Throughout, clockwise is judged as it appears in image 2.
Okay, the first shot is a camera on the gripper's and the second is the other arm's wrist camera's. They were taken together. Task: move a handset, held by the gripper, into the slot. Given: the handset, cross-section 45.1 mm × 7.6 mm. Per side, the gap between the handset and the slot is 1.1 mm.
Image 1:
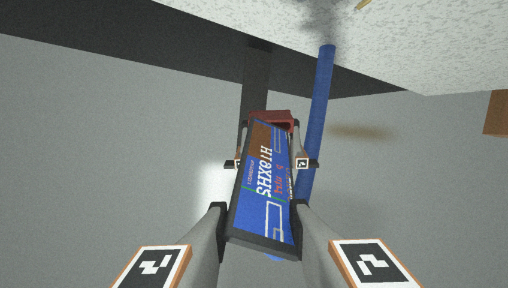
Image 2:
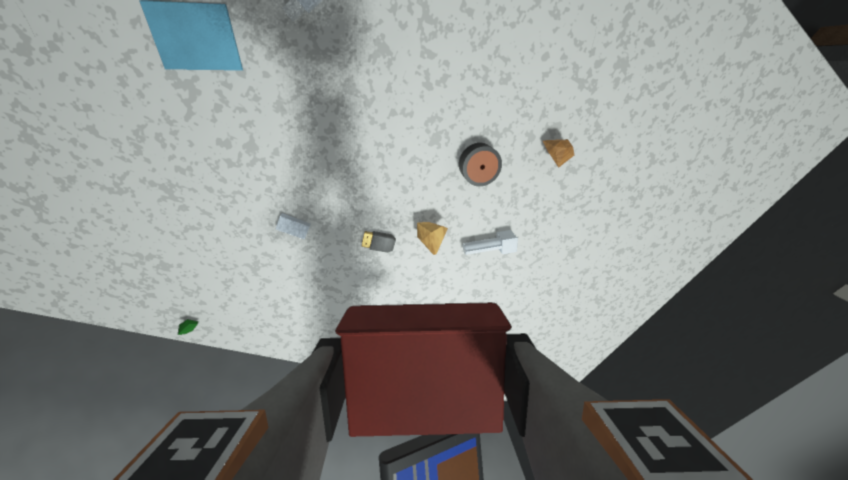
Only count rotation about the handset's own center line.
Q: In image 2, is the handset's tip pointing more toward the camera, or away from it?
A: toward
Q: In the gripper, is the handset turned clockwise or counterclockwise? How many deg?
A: counterclockwise, 24.6 degrees
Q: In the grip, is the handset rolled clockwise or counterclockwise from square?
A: counterclockwise
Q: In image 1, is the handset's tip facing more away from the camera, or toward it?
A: away
